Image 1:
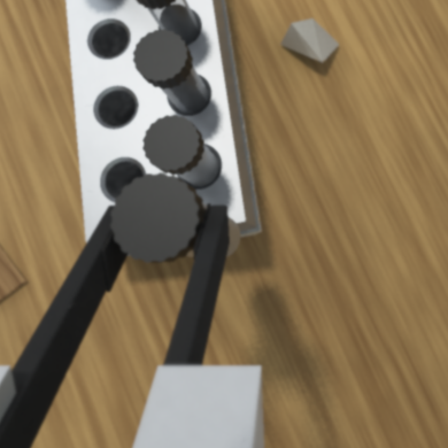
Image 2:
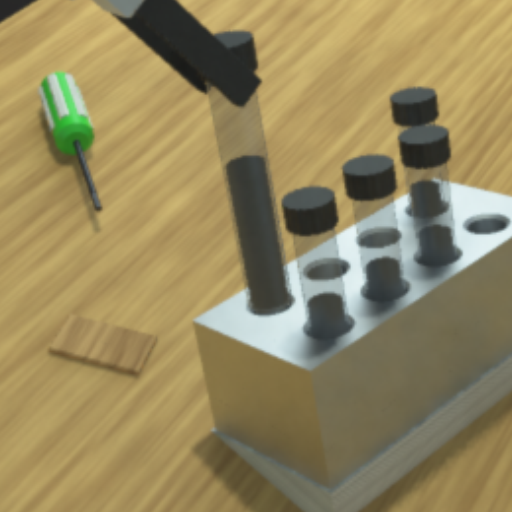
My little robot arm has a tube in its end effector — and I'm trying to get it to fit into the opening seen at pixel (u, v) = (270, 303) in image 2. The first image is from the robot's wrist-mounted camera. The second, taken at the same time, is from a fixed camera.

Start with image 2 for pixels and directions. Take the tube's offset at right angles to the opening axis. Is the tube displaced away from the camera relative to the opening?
No
